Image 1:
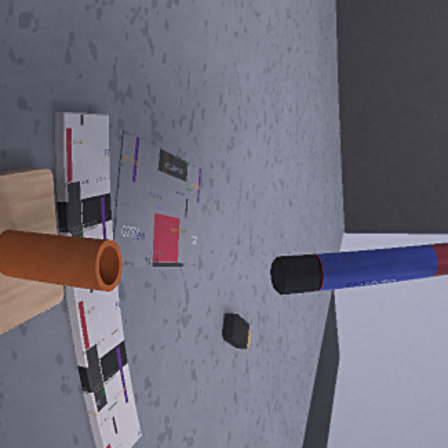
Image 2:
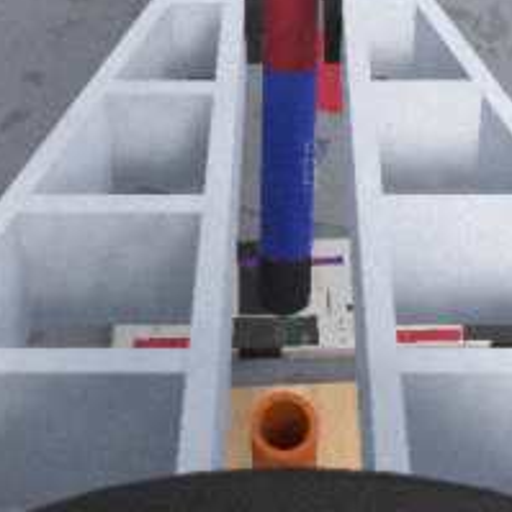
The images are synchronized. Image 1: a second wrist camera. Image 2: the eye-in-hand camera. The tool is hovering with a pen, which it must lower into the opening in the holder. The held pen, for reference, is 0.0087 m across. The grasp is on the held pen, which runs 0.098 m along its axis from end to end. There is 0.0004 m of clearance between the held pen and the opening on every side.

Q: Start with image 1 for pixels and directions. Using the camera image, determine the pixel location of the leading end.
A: [275, 275]
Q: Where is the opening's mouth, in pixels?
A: [109, 265]
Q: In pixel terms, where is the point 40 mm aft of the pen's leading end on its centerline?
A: [422, 261]
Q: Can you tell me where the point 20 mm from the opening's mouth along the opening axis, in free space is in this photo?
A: [181, 272]
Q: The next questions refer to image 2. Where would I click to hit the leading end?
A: [283, 305]
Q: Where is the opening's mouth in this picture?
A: [284, 424]
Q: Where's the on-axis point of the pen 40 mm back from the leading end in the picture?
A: [289, 73]
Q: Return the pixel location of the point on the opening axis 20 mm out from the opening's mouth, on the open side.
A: [284, 376]
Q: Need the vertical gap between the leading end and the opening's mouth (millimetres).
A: 41.9 mm
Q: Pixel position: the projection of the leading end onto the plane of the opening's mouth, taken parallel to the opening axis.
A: [284, 414]
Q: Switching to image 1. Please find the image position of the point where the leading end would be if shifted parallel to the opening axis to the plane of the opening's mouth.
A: [113, 263]
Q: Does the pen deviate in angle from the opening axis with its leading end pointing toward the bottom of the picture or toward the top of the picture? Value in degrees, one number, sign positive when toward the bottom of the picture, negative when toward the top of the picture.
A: 7
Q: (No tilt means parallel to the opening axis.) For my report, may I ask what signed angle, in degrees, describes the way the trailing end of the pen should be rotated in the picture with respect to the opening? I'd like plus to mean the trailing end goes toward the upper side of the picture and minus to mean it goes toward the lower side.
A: -7°
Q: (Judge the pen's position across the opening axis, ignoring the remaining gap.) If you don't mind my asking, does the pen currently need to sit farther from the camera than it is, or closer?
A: closer
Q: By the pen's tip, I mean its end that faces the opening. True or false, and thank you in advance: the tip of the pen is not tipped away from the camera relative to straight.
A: True
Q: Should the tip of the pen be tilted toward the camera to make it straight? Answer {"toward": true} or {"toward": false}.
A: {"toward": false}
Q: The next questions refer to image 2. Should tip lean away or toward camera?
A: away
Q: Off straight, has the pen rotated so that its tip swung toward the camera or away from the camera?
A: Toward the camera
